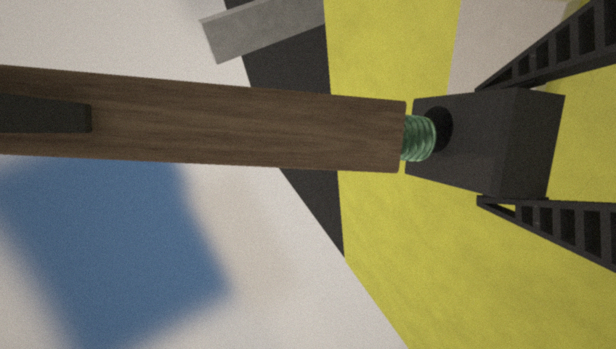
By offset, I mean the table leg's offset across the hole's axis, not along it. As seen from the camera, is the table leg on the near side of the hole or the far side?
near
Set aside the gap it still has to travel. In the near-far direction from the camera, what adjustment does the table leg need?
Move it farther from the camera.
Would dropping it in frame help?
No
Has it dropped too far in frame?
Yes
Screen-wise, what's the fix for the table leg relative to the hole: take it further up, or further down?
Take it further up on the screen.
